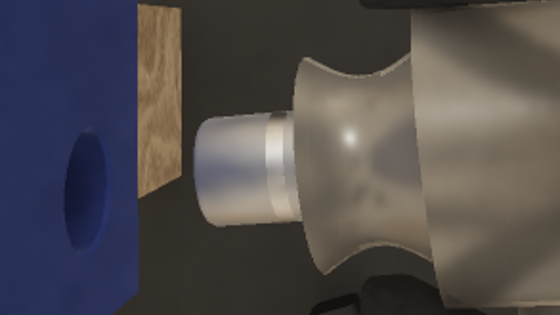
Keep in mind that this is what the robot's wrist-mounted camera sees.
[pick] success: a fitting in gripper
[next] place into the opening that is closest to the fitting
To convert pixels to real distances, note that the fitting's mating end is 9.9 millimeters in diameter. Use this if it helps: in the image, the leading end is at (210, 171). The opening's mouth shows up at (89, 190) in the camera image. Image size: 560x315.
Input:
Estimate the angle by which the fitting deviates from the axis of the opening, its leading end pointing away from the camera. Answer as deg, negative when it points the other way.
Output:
3.8

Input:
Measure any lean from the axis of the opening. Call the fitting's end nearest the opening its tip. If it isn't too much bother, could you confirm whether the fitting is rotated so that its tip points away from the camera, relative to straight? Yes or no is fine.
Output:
Yes

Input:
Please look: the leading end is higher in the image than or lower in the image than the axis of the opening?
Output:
Higher

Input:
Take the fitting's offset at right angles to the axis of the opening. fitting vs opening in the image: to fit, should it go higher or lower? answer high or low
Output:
low

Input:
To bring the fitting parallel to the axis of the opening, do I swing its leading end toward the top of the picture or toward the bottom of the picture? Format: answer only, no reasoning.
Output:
Up

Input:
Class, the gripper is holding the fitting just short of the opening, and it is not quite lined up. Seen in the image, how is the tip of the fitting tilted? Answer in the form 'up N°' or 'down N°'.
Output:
down 5.5°
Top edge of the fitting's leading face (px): (207, 121)
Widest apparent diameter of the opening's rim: 120 px
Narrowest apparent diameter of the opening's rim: 44 px
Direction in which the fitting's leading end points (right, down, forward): [-0.96, 0.12, 0.25]
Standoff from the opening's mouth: 11.8 mm
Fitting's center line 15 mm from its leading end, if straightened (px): (373, 175)
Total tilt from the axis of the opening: 6.7°
